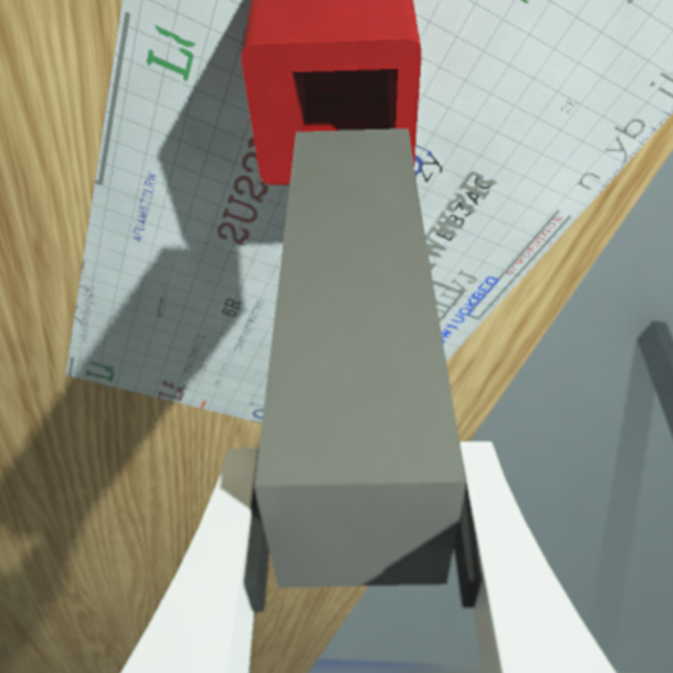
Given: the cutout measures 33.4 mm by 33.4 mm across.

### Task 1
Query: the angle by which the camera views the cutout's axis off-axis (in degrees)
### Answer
29.4 degrees
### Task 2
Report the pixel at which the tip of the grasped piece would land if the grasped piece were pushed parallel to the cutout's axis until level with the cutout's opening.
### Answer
(351, 131)
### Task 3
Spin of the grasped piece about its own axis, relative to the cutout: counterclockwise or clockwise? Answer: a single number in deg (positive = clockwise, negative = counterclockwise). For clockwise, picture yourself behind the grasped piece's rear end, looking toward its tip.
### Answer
0.0
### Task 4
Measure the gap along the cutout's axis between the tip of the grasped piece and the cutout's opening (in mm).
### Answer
30 mm
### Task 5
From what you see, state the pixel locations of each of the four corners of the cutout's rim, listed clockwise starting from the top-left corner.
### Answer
(292, 71), (398, 68), (394, 165), (301, 168)
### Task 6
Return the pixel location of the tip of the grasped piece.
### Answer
(353, 184)
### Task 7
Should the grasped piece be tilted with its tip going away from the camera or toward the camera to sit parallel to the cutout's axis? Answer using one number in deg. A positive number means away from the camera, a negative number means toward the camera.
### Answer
-7.7
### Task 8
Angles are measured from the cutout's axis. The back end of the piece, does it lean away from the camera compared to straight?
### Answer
No
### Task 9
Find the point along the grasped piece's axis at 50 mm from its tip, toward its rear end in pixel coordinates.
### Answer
(355, 276)
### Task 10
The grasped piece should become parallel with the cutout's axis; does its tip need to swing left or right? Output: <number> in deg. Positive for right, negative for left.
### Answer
-0.2
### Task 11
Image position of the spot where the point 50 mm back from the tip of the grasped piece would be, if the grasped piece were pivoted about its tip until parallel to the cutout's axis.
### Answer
(356, 296)
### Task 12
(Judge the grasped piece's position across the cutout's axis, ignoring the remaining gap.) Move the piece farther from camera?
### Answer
No
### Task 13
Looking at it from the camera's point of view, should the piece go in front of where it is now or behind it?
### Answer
front
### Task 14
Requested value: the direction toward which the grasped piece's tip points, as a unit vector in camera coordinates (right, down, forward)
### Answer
[-0.01, -0.75, 0.66]
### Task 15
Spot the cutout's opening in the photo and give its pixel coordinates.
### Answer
(346, 121)
